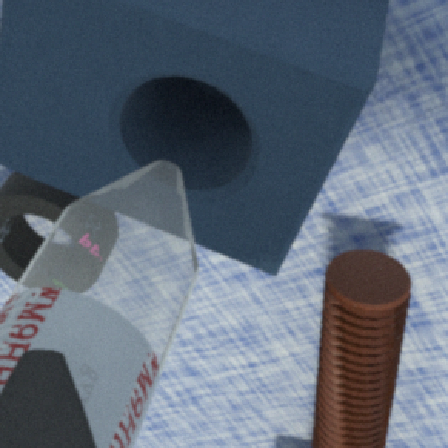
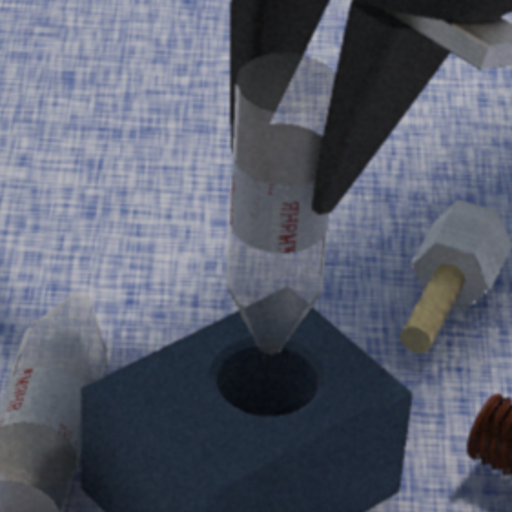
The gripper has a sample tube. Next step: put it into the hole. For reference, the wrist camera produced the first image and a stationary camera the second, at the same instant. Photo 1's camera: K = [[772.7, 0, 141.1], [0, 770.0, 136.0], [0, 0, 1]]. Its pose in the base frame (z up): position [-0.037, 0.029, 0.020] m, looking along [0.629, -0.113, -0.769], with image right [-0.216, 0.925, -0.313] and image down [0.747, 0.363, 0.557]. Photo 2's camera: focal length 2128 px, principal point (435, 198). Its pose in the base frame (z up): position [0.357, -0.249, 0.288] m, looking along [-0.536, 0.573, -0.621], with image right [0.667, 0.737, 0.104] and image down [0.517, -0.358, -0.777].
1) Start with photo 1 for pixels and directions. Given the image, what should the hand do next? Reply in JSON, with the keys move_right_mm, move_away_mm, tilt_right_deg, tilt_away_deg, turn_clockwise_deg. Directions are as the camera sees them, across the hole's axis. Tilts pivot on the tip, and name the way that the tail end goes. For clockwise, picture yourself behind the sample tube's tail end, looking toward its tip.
{"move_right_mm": 0.0, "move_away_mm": 0.0, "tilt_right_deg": 0, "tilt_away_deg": 0, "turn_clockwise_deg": 0}
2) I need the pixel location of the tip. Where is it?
(165, 173)
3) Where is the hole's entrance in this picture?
(181, 141)
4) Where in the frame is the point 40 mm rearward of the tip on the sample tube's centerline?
(82, 340)
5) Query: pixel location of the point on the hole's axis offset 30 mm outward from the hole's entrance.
(131, 245)
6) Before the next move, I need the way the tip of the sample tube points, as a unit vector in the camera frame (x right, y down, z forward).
[0.32, -0.56, 0.77]
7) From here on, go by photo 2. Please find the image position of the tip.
(270, 346)
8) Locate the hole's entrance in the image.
(268, 375)
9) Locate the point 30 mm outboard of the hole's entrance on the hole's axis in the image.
(274, 289)
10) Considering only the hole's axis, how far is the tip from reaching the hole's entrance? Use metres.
0.0105 m
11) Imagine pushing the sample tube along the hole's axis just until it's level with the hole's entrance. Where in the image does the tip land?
(267, 375)
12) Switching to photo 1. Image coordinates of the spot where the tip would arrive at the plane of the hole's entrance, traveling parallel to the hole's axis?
(181, 141)
